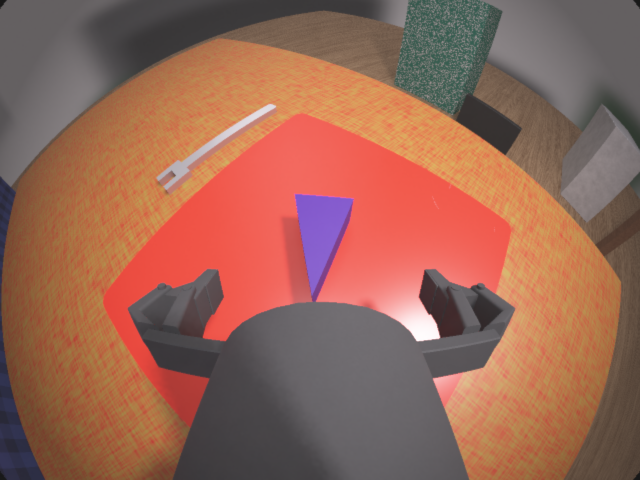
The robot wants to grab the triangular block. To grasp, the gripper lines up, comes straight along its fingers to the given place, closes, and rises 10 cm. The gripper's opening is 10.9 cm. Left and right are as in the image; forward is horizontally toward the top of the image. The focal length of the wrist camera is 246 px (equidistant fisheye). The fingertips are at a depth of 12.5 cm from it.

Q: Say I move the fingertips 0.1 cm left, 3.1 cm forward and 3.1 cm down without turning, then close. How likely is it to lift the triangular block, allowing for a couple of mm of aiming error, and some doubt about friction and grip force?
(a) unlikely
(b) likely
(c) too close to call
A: b

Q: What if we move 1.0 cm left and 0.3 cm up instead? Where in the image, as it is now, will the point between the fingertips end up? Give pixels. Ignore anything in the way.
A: (302, 284)

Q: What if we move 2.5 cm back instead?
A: (321, 334)
